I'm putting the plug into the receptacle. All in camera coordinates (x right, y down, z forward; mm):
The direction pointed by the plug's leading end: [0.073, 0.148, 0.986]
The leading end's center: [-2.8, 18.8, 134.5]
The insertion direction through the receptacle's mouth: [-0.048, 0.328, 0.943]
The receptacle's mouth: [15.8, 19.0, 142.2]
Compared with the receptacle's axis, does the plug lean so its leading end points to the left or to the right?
right
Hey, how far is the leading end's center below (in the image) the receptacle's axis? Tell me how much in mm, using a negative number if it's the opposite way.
2
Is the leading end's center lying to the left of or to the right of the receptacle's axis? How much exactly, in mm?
19 mm left
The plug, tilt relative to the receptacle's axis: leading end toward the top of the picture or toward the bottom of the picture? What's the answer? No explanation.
up
